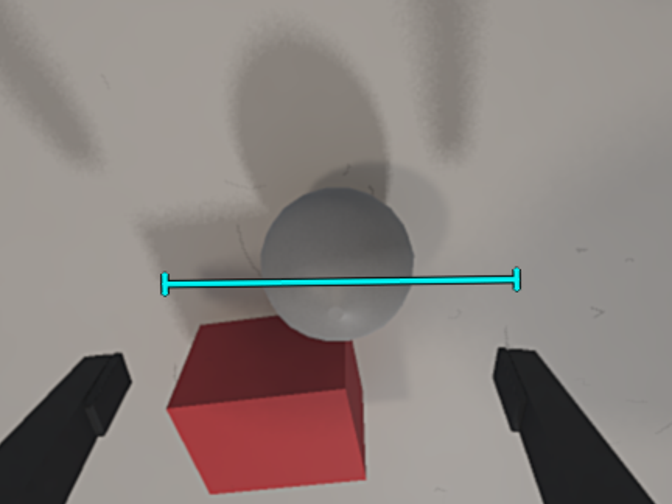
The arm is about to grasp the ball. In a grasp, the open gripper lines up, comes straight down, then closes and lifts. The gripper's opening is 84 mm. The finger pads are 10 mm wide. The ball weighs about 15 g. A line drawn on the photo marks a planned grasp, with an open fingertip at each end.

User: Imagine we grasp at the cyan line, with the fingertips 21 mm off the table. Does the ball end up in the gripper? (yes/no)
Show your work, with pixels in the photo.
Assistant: Open fingertips: (164, 284) and (516, 279)
Way in: clear.
The fingers overlap it by 15 mm from their tips.
Width at the pads: 34 mm
Once gripped, the pads press on it about 10° from head-on.
Weight: about 15 g
Center of mass: (337, 263), 3 mm horizontally from the middle of where it's gripped
The pads can hold that.
Answer: yes
